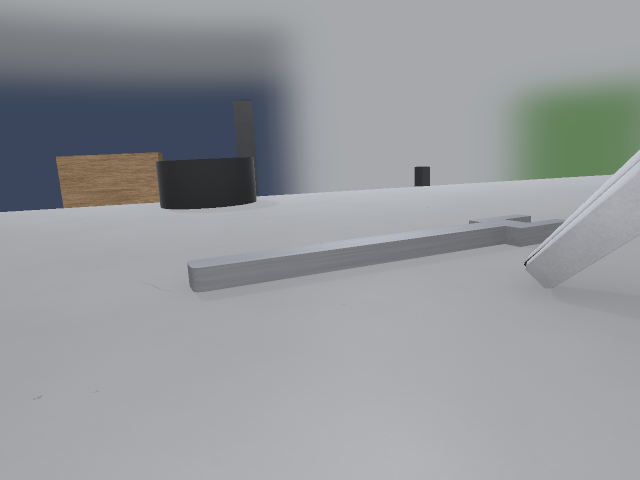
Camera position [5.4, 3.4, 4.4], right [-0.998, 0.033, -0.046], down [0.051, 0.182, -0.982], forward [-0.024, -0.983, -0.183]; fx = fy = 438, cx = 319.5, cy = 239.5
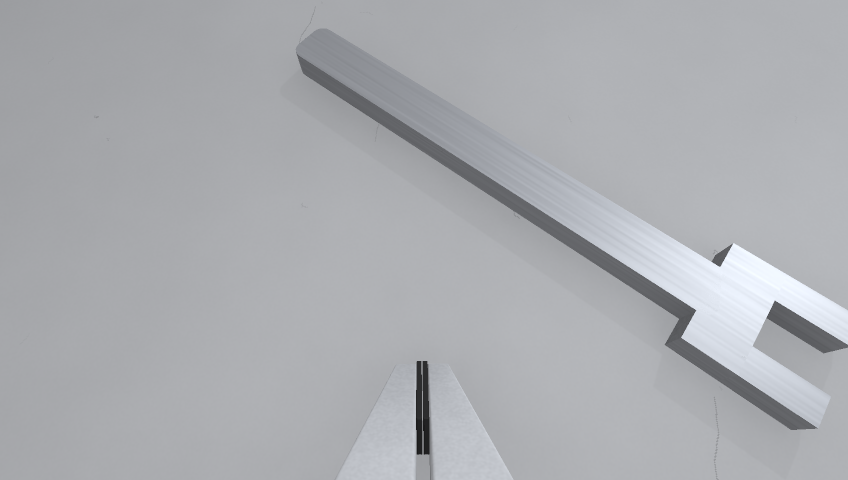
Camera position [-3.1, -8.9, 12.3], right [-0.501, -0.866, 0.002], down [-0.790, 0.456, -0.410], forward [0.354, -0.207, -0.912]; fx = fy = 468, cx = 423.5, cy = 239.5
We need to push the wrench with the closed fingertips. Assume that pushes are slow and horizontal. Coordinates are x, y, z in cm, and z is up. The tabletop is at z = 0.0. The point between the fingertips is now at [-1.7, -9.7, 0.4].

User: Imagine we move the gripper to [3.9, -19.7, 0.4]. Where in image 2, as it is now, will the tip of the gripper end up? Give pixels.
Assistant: [598, 73]

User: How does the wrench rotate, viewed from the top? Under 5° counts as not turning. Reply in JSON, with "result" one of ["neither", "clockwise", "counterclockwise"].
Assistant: {"result": "clockwise"}
